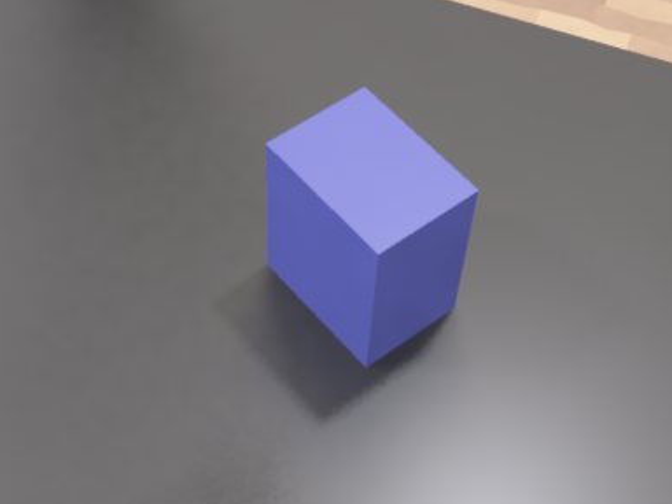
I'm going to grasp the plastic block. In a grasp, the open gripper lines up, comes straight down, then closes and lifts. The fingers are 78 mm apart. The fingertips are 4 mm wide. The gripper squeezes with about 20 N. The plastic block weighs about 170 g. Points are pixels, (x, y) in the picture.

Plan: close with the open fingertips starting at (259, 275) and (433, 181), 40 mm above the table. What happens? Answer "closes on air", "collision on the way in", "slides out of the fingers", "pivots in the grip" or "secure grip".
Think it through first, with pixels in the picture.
Way in: clear.
The fingers overlap it by 31 mm from their tips.
Width at the pads: 44 mm
Once gripped, the pads press on it head-on.
Weight: about 170 g
Center of mass: (365, 229), 2 mm horizontally from the middle of where it's gripped
The pads can hold that.
Answer: secure grip
